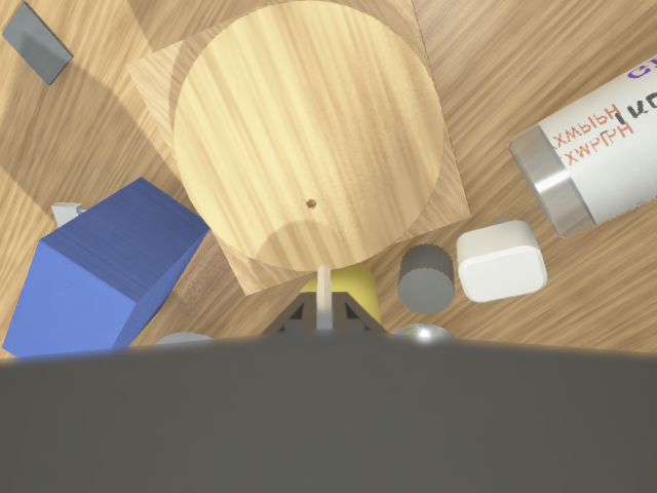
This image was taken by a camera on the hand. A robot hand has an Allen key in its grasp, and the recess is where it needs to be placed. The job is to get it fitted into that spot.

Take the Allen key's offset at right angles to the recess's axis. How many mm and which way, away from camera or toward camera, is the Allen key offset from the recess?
4.1 mm toward the camera.
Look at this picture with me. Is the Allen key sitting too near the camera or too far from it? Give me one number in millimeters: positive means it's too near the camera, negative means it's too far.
+4.1 mm
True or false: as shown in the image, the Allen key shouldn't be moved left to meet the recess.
False
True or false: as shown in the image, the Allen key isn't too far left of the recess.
True
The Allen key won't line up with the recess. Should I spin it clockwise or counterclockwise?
Spin it 21° counterclockwise.
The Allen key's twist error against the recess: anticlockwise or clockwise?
The twist error is clockwise.
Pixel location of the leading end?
(324, 271)
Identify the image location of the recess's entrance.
(311, 203)
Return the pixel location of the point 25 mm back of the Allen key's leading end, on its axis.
(324, 315)
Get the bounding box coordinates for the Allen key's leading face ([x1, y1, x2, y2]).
[317, 264, 330, 277]
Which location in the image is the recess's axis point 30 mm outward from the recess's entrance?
(309, 228)
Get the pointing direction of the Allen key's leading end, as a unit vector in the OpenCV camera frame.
[-0.01, -0.40, 0.92]
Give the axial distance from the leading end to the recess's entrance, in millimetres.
74.8 mm
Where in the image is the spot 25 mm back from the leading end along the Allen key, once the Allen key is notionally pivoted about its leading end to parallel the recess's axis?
(324, 315)
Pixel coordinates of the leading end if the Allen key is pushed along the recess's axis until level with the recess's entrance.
(323, 195)
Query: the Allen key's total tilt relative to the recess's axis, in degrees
0 deg
